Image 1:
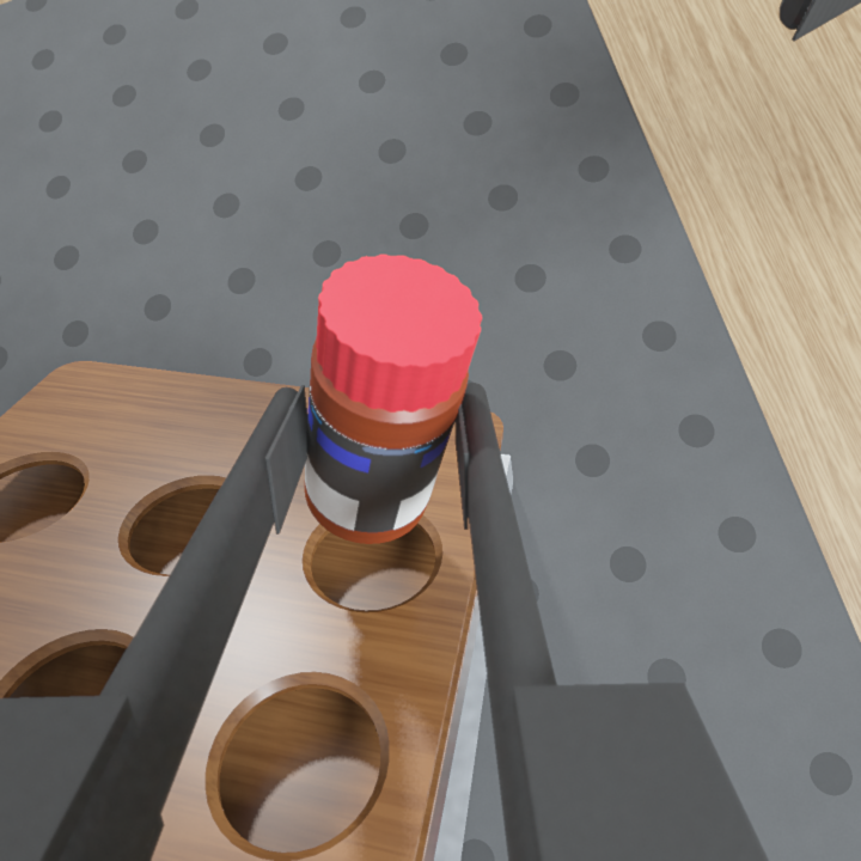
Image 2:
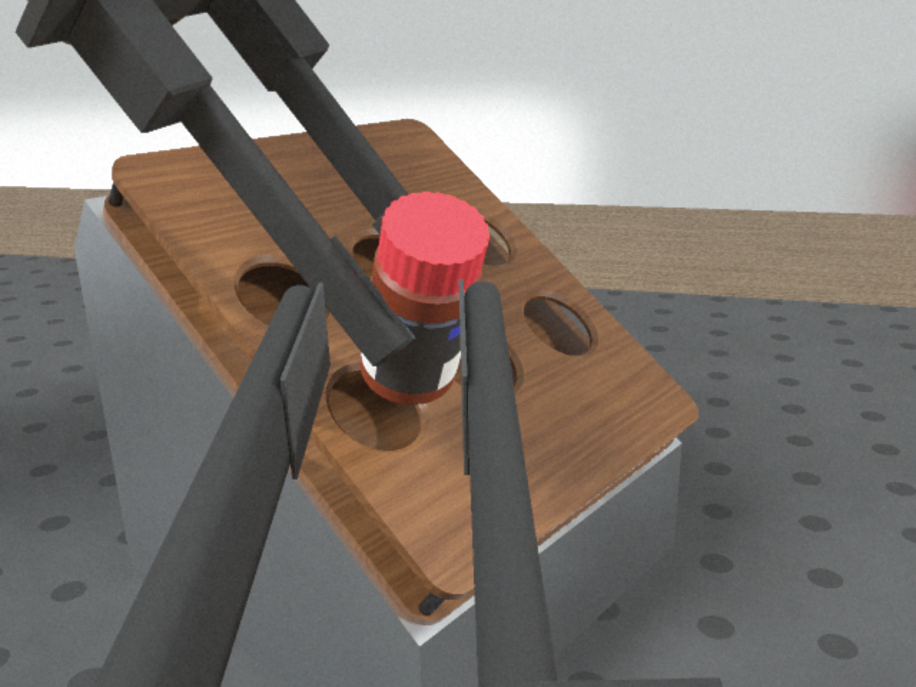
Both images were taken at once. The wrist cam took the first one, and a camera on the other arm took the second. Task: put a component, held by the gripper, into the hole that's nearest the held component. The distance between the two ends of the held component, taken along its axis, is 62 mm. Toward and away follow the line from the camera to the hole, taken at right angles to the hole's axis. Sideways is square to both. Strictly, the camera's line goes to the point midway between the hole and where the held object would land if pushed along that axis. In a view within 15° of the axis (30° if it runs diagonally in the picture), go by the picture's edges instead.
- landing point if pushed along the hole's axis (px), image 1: (372, 547)
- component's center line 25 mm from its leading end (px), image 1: (377, 432)
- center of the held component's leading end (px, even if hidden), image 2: (407, 370)
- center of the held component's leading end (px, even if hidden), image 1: (366, 492)
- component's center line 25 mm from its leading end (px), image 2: (417, 318)
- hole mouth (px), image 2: (378, 405)

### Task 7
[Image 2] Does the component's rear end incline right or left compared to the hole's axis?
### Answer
left

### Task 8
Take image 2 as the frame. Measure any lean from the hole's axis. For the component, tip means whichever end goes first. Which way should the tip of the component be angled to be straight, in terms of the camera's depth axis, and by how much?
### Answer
Toward the camera, 9°

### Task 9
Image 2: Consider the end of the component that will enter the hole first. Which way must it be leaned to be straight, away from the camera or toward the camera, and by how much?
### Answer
Toward the camera, 9°
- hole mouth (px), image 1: (372, 552)
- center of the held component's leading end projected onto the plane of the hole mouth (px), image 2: (382, 409)

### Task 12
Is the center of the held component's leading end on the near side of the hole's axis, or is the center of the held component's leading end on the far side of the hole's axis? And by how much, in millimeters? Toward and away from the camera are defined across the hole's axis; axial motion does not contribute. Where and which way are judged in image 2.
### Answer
0 mm
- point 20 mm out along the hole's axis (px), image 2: (401, 369)

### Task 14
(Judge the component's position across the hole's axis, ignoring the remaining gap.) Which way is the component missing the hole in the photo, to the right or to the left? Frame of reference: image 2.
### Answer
It's missing it to the right.

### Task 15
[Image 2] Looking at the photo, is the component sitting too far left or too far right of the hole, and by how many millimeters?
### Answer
Too far right, 2 mm
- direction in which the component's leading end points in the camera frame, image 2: [-0.17, 0.65, 0.74]
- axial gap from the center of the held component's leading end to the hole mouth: 21 mm
